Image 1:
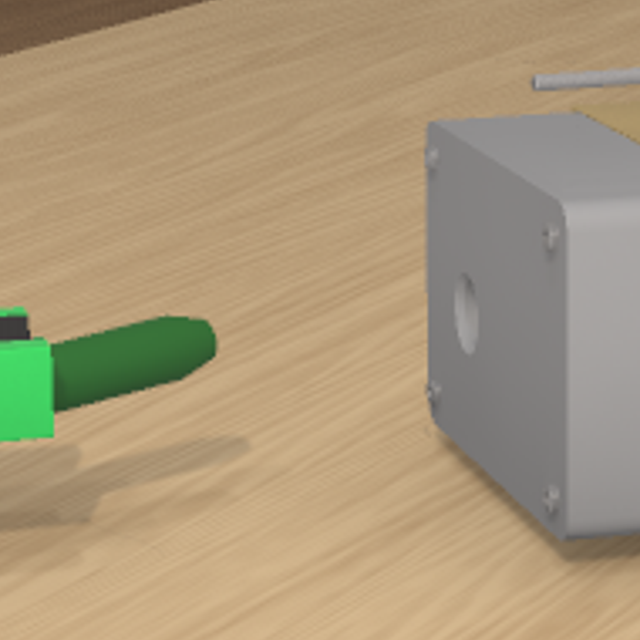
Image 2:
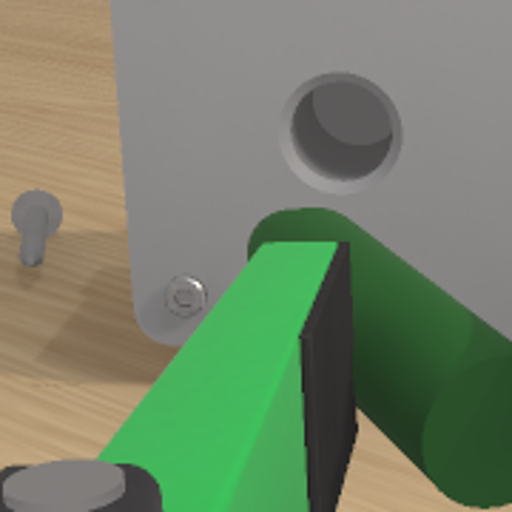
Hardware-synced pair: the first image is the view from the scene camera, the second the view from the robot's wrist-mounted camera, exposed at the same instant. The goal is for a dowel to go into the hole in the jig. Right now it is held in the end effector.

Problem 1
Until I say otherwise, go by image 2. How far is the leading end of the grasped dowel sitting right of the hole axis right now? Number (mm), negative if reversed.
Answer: 0.1
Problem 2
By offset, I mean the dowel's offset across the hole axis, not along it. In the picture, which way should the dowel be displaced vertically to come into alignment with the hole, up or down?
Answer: Up
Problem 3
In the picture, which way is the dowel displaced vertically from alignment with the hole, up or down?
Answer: Down
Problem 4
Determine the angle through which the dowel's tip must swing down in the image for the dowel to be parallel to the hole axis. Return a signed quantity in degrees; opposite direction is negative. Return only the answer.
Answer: 2
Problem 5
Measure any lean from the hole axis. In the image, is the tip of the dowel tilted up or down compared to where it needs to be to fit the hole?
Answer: up
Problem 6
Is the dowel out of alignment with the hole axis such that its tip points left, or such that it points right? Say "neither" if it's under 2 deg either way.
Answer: left
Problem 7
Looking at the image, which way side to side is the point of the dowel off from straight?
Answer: Left
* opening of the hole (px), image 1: (466, 313)
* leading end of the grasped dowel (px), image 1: (203, 339)
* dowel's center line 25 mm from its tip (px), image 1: (64, 375)
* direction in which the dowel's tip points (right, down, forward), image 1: [0.77, -0.17, 0.61]
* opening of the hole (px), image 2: (340, 133)
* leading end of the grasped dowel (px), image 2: (286, 248)
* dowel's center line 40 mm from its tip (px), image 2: (489, 425)
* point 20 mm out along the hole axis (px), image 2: (315, 178)
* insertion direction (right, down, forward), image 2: [0.00, -0.27, 0.96]
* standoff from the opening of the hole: 40.2 mm
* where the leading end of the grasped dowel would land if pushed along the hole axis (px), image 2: (341, 143)
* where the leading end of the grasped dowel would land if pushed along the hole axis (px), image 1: (466, 319)
